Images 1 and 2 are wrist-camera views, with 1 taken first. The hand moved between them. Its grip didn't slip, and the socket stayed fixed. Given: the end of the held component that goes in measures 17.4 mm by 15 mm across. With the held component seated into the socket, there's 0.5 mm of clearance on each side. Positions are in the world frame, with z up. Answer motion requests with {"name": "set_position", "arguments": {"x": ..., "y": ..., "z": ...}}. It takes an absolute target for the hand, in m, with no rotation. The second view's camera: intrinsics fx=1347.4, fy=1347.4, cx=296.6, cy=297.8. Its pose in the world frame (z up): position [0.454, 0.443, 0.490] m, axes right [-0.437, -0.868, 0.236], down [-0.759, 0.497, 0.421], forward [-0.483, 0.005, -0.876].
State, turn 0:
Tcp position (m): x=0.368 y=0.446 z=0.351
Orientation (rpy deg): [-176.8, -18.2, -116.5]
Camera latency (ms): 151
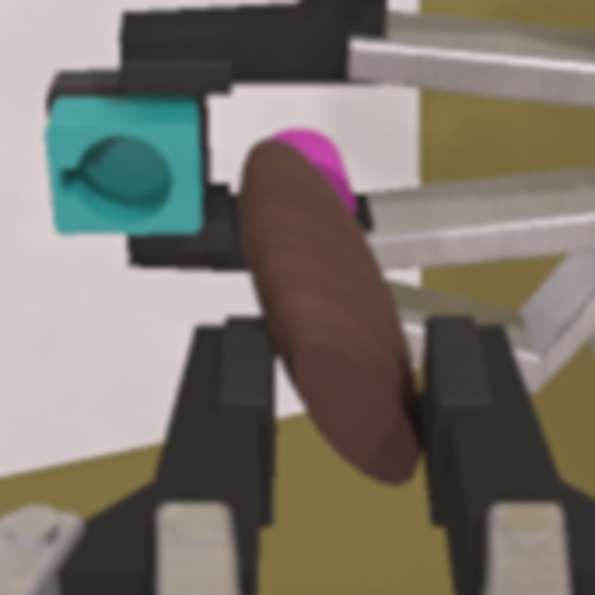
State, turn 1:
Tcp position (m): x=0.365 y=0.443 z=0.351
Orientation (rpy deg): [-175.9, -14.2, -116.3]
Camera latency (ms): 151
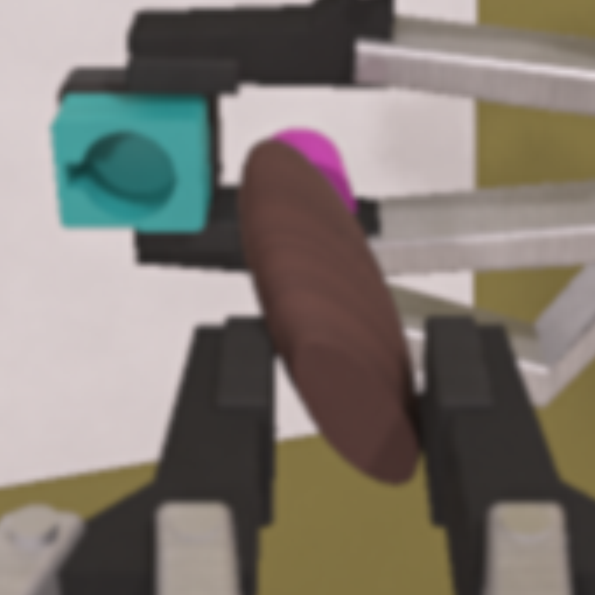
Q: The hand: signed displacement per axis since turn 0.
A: x=-0.003 y=-0.003 z=0.000

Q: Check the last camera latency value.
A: 151 ms

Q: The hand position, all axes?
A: x=0.365 y=0.443 z=0.351

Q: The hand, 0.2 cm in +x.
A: {"name": "set_position", "arguments": {"x": 0.367, "y": 0.443, "z": 0.351}}
